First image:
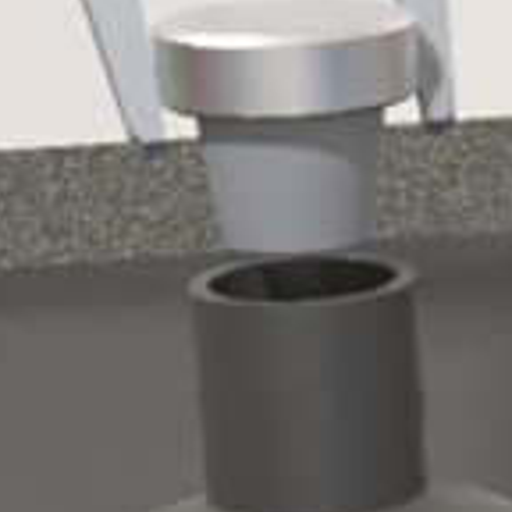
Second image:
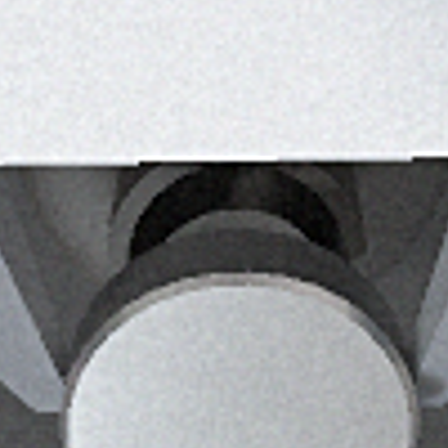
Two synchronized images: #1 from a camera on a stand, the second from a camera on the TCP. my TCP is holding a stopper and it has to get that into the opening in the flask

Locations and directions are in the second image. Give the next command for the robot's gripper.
It's lined up and straight, so guide it straight in.
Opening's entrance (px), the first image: (303, 279)
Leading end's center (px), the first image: (300, 235)
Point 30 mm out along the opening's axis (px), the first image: (287, 81)
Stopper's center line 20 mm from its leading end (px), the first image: (289, 103)
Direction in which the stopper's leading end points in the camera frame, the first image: [0.02, 0.95, 0.31]
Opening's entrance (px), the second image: (236, 264)
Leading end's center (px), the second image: (237, 291)
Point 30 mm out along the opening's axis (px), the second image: (238, 386)
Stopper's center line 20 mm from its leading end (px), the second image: (238, 374)
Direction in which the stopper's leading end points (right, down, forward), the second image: [0.00, -0.51, 0.86]
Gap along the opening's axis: 6.8 mm
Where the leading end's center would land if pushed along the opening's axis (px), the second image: (237, 266)
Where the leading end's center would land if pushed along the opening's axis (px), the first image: (303, 279)

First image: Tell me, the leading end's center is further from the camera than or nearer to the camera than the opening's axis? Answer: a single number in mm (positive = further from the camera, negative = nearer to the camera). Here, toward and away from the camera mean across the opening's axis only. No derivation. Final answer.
-0.3
